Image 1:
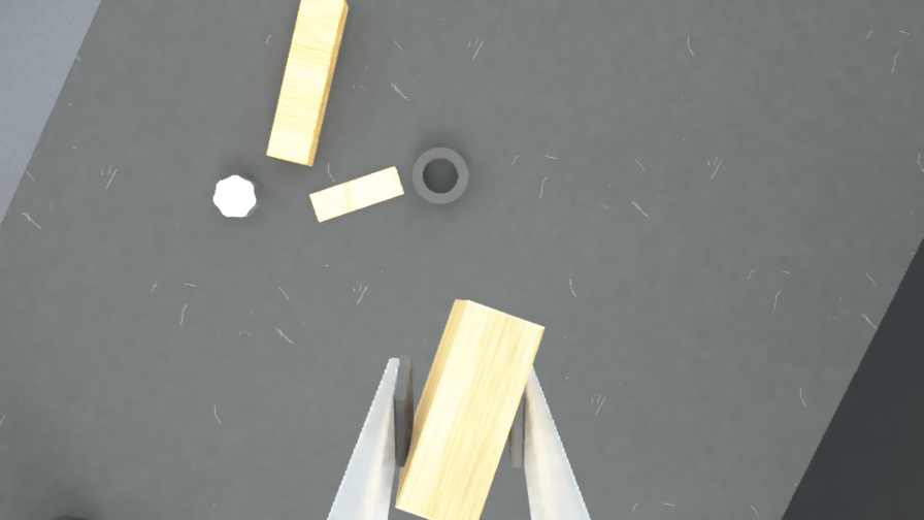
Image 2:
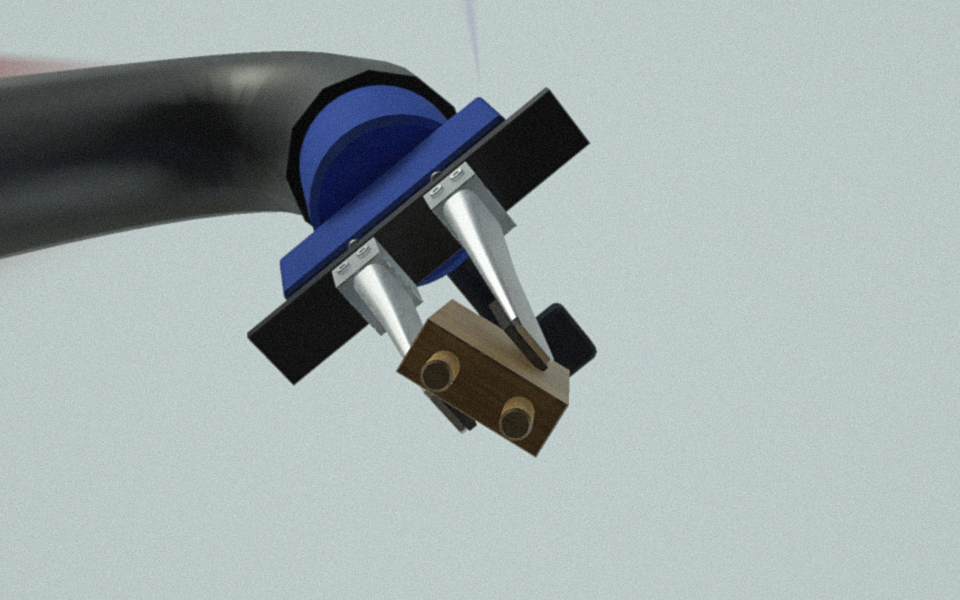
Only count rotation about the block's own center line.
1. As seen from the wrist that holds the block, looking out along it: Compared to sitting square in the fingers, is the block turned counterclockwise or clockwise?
Clockwise
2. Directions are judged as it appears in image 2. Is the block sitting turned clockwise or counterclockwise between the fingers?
Counterclockwise
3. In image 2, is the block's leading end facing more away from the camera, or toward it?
Toward
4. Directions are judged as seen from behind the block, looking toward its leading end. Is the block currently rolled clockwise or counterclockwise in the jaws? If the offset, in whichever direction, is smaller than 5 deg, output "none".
Clockwise
